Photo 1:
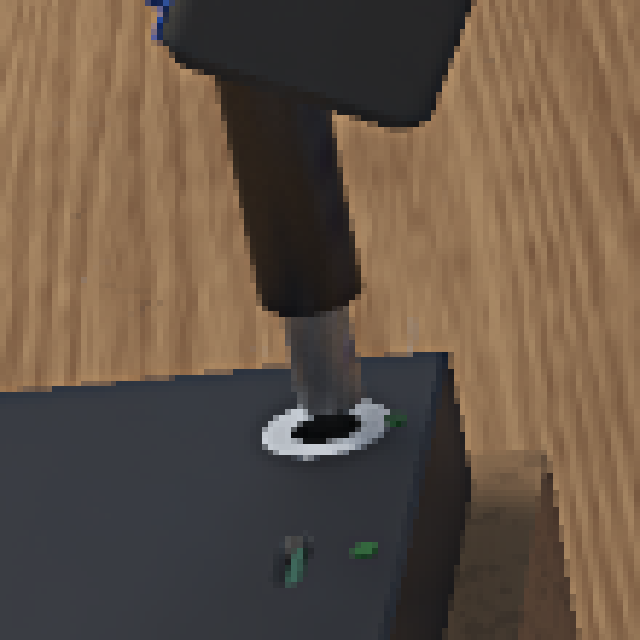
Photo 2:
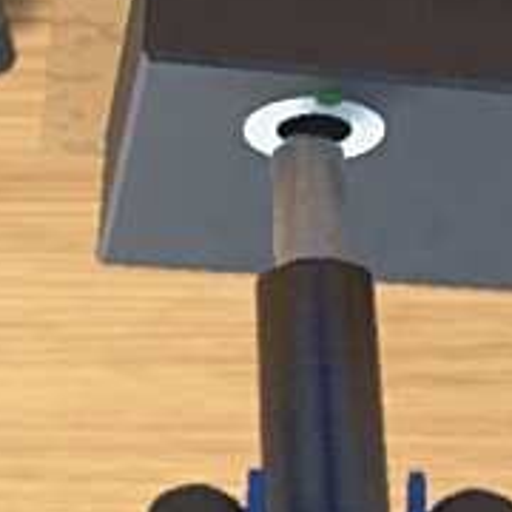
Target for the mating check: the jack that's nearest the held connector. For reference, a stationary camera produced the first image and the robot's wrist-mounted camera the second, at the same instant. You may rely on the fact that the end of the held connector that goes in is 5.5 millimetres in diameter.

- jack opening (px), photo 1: (326, 428)
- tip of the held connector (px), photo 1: (332, 407)
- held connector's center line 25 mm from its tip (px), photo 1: (282, 141)
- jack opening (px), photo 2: (314, 130)
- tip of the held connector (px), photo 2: (307, 144)
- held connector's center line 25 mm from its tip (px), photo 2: (324, 480)
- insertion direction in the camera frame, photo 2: [-0.02, -0.85, 0.52]
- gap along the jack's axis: 2 mm
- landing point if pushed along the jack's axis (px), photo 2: (307, 125)
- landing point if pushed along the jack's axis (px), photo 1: (335, 424)
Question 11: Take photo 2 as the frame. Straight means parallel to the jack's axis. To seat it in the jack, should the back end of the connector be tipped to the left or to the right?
left
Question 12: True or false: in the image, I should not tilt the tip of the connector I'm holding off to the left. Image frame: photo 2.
True
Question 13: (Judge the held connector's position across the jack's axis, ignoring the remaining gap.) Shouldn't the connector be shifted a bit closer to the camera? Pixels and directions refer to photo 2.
No
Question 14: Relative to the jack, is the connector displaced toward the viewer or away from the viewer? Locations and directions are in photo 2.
Toward the viewer
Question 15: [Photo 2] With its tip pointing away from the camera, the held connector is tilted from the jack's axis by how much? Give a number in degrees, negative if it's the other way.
0
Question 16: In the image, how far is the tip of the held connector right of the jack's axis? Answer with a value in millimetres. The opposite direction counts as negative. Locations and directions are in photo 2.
0
